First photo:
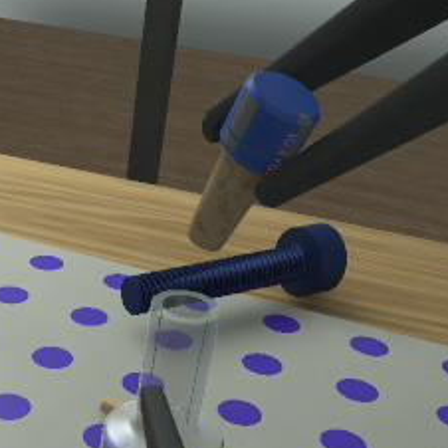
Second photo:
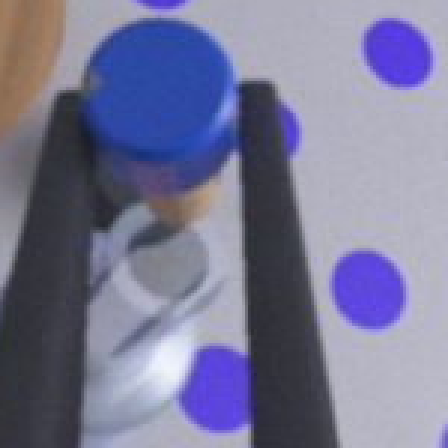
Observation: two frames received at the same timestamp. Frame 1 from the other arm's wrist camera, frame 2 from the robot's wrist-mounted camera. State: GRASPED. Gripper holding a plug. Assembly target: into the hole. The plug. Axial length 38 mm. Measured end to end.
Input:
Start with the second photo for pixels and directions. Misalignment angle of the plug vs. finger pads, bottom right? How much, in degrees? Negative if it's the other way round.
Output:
0.0
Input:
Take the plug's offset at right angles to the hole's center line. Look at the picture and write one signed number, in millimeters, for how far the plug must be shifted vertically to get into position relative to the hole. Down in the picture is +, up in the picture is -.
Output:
+2.1 mm
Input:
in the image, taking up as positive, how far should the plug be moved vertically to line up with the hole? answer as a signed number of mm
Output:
-2.1 mm
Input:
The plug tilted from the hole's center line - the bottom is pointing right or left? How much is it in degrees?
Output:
20.8 deg right
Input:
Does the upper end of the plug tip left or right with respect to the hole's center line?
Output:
left
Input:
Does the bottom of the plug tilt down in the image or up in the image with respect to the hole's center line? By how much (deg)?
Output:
3.8 deg up
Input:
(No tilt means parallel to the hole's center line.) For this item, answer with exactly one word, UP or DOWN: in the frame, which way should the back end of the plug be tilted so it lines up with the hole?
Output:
UP
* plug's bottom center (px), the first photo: [205, 237]
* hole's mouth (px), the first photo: [186, 306]
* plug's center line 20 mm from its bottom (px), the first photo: [244, 167]
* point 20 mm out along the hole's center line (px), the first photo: [199, 233]
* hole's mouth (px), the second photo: [168, 258]
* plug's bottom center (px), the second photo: [180, 191]
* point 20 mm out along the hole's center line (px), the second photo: [211, 213]
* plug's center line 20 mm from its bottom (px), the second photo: [169, 140]
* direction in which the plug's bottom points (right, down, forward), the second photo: [0.00, 0.29, 0.96]
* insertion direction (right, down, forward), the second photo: [-0.36, 0.33, 0.87]
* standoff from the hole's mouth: 21.2 mm
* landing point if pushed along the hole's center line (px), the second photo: [137, 240]
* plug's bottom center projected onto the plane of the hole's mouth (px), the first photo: [190, 316]
